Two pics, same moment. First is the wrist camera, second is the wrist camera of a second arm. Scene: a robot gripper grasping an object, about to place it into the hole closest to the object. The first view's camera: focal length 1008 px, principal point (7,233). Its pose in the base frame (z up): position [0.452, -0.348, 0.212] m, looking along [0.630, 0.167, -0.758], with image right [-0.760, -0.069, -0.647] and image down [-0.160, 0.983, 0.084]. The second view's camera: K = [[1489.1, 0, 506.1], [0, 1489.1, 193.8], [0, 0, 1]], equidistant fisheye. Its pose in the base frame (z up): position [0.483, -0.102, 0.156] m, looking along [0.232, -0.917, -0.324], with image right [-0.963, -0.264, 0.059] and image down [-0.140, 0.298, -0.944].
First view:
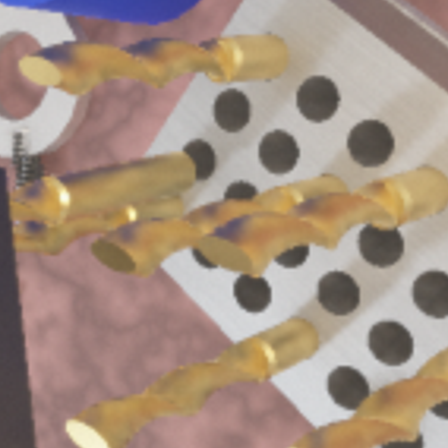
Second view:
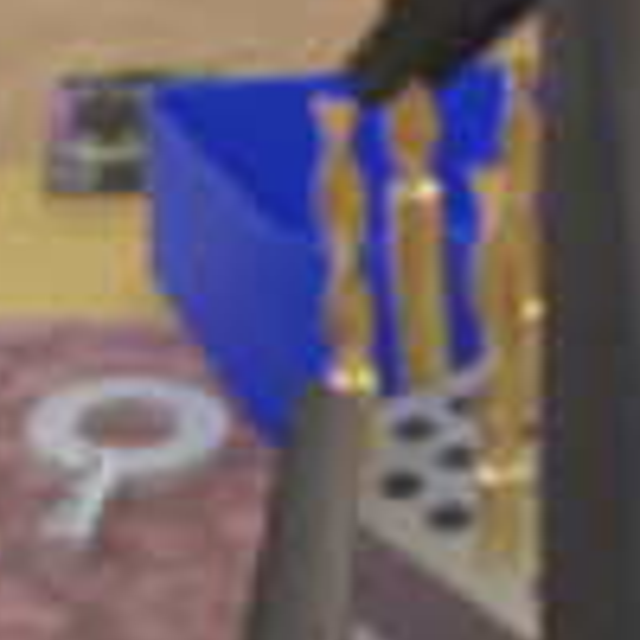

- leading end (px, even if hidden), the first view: (180,172)
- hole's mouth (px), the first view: (198,160)
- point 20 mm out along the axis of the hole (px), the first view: (140,171)
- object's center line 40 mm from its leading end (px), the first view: (43,202)
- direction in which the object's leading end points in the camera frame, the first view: [0.70, -0.17, 0.70]
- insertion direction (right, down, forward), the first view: [0.69, -0.16, 0.71]
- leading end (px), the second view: (424,385)
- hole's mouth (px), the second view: (414,429)
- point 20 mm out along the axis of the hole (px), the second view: (409,332)
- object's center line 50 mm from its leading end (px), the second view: (408,121)
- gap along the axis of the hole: 10.3 mm
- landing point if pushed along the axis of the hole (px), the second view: (427,434)
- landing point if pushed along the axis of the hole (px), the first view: (209,166)

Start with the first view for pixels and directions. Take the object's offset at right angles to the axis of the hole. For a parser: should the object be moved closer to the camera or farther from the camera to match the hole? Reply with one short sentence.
It should be moved farther from the camera.

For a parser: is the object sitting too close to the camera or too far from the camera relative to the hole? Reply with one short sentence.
It is too close to the camera.

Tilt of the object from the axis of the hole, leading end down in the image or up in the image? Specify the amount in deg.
up, 1 deg
